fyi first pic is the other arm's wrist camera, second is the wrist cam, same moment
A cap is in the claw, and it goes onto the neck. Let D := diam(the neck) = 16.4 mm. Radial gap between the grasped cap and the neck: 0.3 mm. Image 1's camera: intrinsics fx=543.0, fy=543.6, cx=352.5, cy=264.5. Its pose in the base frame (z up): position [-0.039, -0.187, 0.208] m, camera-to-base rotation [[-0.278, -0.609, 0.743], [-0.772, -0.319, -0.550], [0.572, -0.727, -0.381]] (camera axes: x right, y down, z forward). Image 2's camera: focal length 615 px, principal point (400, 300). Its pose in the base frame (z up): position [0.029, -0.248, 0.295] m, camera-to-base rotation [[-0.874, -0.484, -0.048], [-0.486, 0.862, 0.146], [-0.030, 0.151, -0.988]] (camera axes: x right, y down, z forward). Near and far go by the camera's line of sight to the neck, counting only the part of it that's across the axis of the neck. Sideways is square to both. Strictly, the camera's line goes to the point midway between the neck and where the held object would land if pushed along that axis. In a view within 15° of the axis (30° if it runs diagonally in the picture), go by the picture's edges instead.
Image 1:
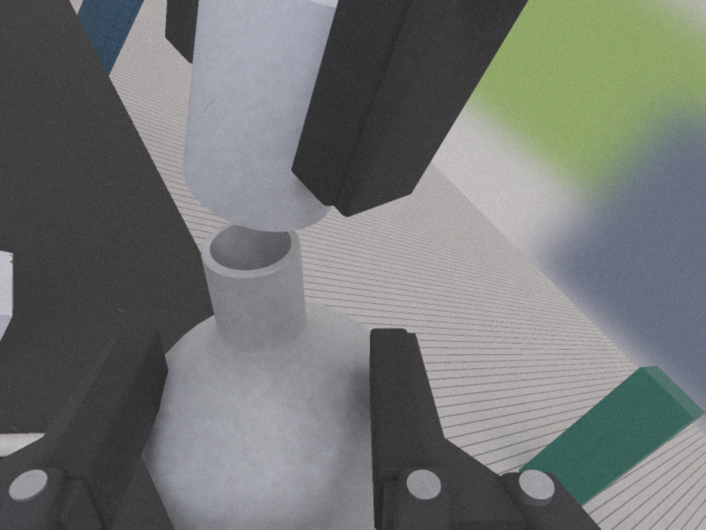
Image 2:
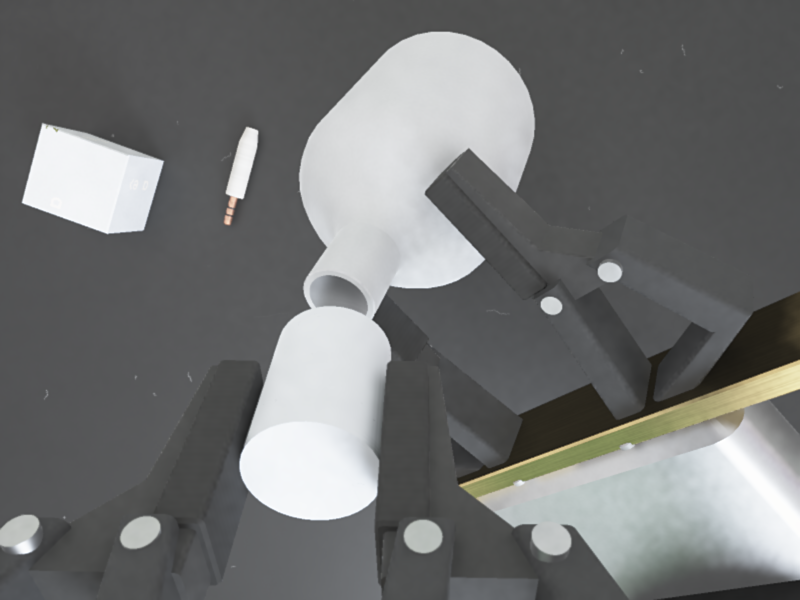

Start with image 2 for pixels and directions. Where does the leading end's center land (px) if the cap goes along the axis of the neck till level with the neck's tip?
(361, 303)

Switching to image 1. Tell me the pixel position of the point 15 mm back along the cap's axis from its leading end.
(283, 85)

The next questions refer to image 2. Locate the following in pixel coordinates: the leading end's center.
(334, 352)

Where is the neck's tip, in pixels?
(338, 300)

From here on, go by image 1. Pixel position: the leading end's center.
(261, 178)

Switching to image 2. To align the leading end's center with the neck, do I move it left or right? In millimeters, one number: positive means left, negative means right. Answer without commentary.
5

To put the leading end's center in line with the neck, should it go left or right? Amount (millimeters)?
5 mm left

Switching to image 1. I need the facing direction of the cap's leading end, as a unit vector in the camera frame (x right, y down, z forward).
[-0.30, 0.66, 0.69]

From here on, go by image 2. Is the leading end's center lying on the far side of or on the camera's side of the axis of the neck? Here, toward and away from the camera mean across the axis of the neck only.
Camera's side

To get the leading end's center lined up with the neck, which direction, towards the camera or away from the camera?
Away

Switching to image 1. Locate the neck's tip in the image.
(251, 244)

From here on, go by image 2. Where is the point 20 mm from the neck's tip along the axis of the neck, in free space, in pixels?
(297, 367)

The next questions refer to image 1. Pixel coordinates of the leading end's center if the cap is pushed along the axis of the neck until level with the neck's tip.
(271, 258)

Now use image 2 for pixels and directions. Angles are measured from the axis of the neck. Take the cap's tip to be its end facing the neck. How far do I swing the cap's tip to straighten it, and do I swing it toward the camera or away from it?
15°, toward the camera

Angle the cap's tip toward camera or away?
toward

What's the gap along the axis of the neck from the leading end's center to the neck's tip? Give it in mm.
15 mm

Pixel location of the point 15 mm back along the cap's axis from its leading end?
(324, 406)
